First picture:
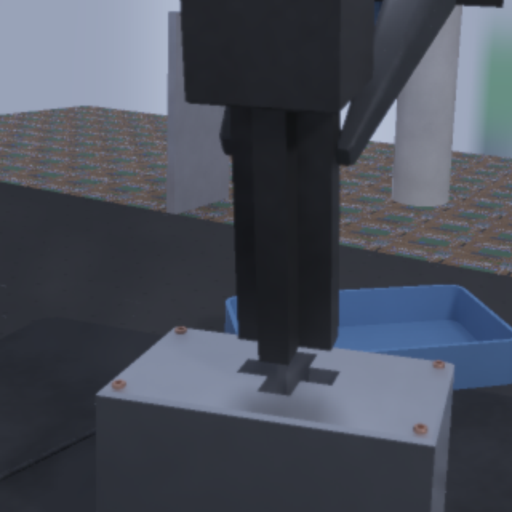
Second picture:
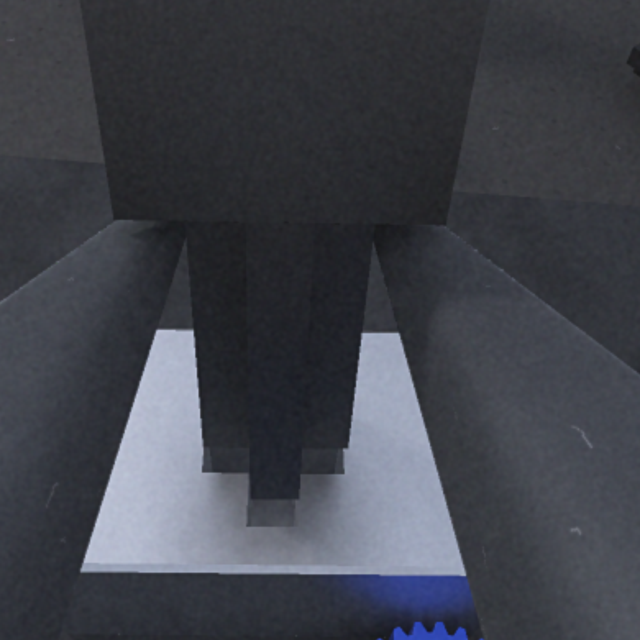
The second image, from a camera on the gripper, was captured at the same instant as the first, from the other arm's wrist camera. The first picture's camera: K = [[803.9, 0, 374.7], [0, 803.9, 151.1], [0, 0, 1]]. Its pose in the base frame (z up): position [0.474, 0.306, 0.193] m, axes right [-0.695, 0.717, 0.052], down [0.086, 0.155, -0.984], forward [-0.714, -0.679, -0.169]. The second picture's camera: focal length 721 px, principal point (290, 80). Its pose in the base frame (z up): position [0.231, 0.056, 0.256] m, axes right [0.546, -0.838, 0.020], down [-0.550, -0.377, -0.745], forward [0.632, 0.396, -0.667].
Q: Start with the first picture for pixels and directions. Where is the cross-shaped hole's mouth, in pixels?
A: (288, 371)
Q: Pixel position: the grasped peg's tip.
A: (288, 337)
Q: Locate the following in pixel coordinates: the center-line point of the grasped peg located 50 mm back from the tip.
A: (287, 208)
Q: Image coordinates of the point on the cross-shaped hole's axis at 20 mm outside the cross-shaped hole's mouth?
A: (290, 319)
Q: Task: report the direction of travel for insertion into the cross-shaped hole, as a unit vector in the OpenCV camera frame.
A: [-0.05, 0.98, 0.17]
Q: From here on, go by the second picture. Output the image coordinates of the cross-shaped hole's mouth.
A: (273, 448)
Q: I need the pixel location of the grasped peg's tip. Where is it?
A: (276, 426)
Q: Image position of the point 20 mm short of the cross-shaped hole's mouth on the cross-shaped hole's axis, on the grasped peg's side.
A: (274, 414)
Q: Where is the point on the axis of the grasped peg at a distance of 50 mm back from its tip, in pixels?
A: (278, 287)
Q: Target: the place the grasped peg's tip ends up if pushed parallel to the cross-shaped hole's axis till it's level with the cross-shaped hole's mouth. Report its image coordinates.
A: (275, 448)
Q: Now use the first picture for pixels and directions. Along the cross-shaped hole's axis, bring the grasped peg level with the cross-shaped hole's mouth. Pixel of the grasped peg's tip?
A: (287, 371)
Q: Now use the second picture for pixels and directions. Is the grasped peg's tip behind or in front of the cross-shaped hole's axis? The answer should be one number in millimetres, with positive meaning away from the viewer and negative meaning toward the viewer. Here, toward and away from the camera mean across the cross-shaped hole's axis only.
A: 0
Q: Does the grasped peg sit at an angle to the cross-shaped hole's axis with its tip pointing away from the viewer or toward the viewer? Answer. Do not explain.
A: Toward
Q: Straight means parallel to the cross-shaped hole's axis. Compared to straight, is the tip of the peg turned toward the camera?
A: Yes
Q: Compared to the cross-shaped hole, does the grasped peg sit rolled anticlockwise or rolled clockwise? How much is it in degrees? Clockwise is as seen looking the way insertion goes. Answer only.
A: 0°
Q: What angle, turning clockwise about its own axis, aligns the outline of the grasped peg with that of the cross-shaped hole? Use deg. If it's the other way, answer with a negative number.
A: 0
